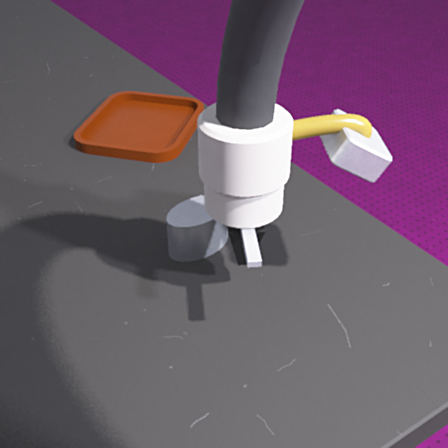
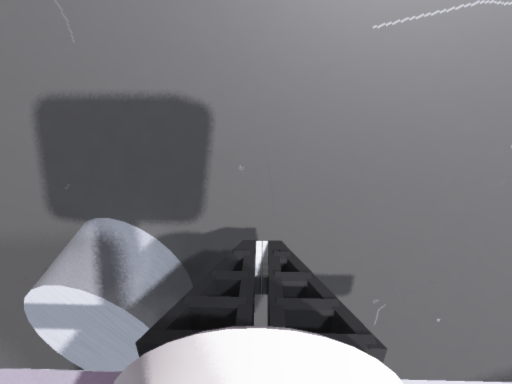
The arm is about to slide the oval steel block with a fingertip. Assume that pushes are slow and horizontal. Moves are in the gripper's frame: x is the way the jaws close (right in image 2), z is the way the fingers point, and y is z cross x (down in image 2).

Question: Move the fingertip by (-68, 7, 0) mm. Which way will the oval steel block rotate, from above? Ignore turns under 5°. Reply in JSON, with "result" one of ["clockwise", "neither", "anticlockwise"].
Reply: {"result": "anticlockwise"}

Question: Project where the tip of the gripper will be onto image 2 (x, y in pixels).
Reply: (69, 261)

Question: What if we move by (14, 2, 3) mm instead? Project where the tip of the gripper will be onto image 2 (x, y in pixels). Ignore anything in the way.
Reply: (302, 249)

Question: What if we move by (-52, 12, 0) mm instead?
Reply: (118, 272)

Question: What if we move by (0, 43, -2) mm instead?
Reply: (260, 337)

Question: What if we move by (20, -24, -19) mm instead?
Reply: (341, 224)
